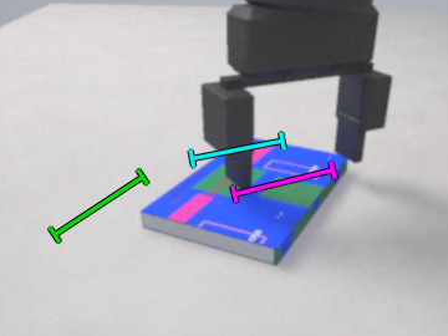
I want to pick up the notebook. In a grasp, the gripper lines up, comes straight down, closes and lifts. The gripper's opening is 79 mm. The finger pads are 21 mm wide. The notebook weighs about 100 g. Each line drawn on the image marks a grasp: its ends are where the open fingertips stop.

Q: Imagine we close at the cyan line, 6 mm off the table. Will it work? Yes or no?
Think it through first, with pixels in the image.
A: Open fingertips: (192, 158) and (282, 140)
Way in: clear.
The fingers overlap it by 6 mm from their tips.
They meet a corner or a slope.
That's too steep for friction to hold.
Answer: No
